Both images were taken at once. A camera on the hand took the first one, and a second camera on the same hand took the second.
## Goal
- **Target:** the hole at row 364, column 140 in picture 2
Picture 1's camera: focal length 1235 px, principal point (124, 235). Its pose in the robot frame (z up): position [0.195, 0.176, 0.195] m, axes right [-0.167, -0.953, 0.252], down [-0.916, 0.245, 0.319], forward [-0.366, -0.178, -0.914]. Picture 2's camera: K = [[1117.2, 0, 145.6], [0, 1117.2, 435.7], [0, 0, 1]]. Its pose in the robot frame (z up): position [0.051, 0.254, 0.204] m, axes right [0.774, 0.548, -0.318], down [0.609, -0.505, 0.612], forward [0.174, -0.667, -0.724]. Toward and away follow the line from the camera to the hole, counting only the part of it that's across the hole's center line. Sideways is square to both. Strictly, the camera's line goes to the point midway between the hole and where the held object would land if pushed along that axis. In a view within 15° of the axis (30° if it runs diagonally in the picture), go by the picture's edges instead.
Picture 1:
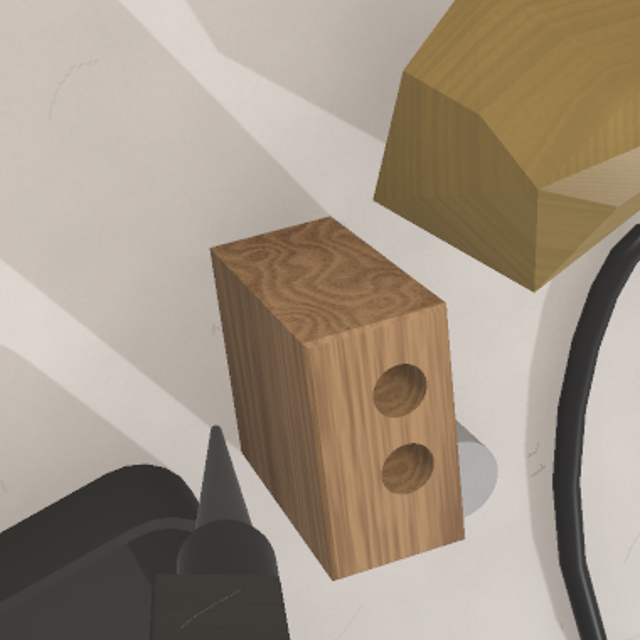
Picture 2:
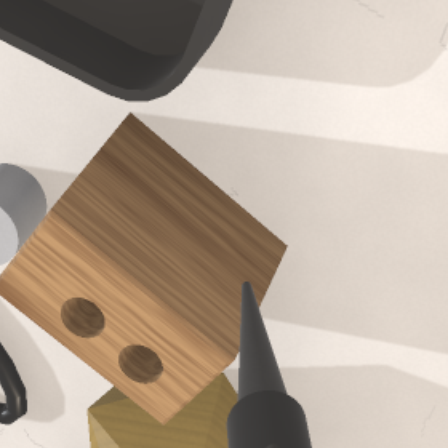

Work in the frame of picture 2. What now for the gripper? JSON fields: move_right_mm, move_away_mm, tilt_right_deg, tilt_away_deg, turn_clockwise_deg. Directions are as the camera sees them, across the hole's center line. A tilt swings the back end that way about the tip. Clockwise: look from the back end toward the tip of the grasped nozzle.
{"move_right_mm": -11.7, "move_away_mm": 32.3, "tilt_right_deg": -14, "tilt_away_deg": 13, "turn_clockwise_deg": 0}
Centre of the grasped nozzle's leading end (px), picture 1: (216, 430)
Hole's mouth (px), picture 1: (400, 390)
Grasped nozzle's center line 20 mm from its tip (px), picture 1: (219, 476)
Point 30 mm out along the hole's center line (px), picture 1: (489, 476)
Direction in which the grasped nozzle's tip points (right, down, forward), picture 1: [0.05, -0.19, 0.98]
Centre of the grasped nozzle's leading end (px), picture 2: (246, 285)
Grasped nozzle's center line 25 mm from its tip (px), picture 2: (255, 348)
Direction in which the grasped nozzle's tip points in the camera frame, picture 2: [0.01, -0.56, 0.83]
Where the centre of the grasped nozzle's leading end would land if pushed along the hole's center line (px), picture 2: (248, 281)
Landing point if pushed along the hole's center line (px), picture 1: (213, 426)
